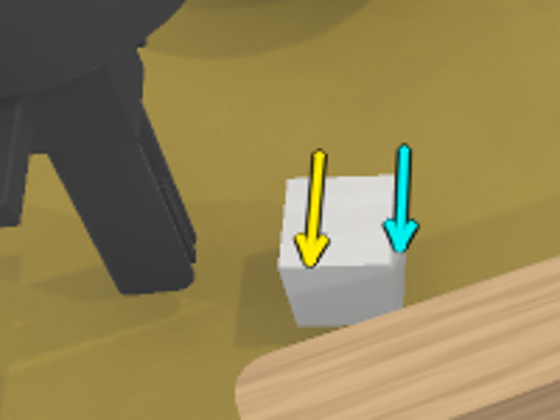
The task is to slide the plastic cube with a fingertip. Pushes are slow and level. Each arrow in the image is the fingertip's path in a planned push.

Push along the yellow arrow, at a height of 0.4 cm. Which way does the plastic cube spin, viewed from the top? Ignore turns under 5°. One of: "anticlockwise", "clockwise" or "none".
anticlockwise
